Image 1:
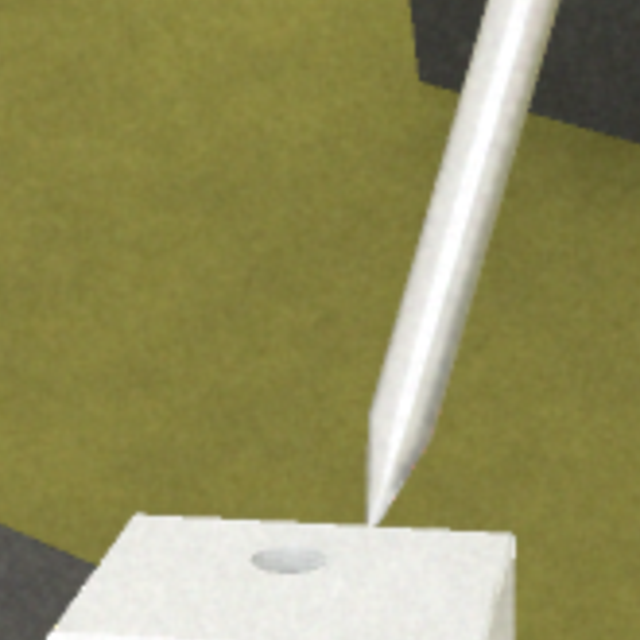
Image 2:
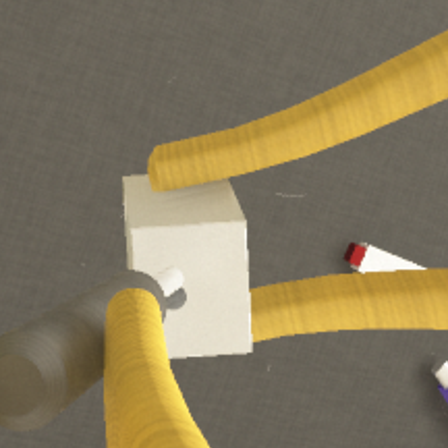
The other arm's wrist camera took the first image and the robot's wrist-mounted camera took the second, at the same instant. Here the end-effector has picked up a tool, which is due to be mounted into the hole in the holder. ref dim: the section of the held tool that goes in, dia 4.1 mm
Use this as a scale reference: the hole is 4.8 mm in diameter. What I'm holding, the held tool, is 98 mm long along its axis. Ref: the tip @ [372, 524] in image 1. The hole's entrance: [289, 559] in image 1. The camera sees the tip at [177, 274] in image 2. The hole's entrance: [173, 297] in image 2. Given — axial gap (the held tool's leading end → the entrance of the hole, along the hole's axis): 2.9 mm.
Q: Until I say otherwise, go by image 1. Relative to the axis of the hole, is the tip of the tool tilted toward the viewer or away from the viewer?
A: Toward
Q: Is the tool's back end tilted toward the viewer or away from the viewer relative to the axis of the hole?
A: Away
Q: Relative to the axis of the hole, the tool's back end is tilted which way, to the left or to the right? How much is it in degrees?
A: 17° right
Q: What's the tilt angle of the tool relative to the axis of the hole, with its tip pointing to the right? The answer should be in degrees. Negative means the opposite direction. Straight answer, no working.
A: -17
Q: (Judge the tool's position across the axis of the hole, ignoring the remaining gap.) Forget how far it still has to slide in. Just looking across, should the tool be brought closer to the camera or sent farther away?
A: farther away
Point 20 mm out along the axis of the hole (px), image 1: [285, 243]
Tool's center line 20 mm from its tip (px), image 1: [464, 206]
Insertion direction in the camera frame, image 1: [0.01, 0.97, 0.26]
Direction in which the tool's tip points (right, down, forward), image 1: [-0.27, 0.96, 0.06]
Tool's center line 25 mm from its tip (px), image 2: [150, 293]
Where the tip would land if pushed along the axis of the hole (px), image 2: [176, 268]
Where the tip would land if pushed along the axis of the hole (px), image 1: [372, 569]
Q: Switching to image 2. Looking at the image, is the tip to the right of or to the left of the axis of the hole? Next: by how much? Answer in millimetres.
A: 1.7 mm right
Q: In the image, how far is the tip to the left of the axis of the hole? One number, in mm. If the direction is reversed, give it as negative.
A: -1.7
